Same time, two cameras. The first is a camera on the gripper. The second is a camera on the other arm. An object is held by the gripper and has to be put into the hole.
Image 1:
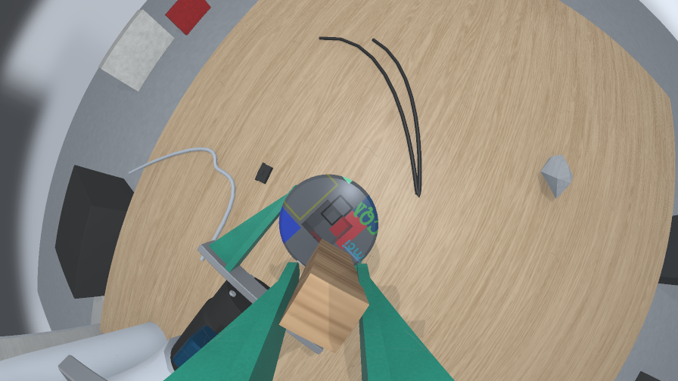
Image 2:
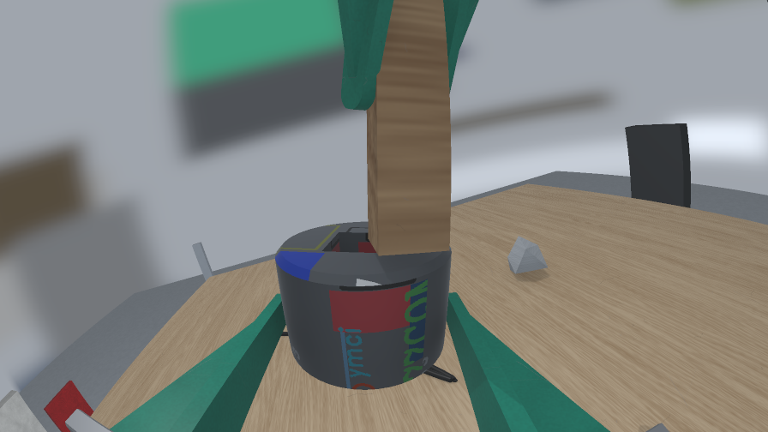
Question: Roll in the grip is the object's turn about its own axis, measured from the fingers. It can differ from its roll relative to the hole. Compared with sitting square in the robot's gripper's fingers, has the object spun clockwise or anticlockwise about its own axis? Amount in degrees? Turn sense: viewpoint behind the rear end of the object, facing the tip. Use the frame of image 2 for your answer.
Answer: Clockwise, 30 degrees
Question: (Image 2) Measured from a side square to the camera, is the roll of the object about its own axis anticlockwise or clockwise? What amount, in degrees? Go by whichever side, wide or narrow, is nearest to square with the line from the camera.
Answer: Anticlockwise, 15 degrees
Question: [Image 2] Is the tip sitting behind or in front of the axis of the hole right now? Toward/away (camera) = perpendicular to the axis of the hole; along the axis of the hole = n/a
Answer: In front
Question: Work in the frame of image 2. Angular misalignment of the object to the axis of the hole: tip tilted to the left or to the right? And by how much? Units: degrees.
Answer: 0 degrees
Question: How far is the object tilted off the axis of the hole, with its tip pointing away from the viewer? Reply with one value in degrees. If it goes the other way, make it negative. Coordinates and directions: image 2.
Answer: -4
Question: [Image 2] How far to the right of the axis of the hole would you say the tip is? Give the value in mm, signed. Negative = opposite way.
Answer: 13
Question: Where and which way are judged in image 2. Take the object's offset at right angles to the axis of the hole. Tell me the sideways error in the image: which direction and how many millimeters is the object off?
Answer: Right, 13 mm
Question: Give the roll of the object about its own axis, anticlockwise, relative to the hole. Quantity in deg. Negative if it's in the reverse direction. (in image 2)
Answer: 17
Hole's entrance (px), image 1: (326, 225)
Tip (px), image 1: (327, 260)
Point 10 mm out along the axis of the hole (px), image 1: (325, 227)
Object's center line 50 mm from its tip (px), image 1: (325, 287)
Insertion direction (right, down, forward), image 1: [0.02, 0.02, 1.00]
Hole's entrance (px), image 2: (361, 241)
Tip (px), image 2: (405, 244)
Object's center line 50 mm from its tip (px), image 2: (404, 66)
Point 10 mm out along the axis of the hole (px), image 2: (360, 212)
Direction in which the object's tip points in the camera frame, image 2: [0.01, 0.99, 0.15]
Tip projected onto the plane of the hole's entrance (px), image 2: (405, 256)
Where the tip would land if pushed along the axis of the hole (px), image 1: (328, 258)
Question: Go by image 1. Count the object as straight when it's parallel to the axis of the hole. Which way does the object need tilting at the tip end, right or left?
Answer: Right
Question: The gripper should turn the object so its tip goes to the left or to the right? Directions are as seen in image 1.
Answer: So the tip goes to the right.
